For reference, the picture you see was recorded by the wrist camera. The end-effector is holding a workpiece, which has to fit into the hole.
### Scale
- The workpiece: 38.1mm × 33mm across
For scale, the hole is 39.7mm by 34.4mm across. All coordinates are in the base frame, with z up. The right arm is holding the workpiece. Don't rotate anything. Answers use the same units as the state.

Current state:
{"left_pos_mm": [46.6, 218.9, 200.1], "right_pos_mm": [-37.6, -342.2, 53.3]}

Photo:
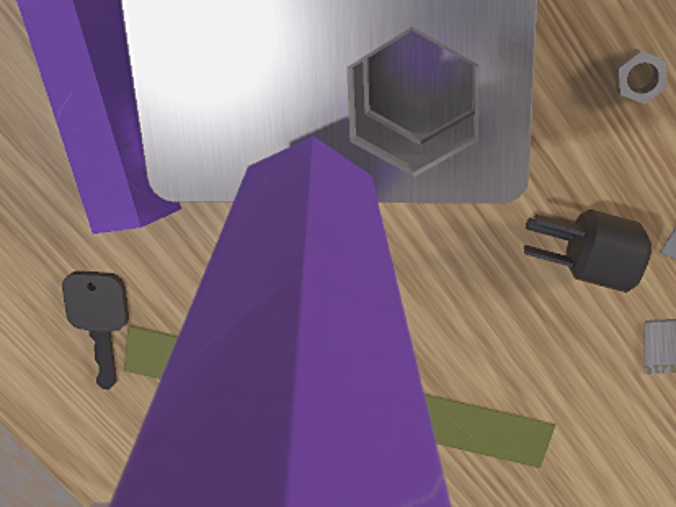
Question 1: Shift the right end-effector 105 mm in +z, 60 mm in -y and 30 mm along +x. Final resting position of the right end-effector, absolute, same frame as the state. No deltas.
[-7.6, -402.2, 158.3]
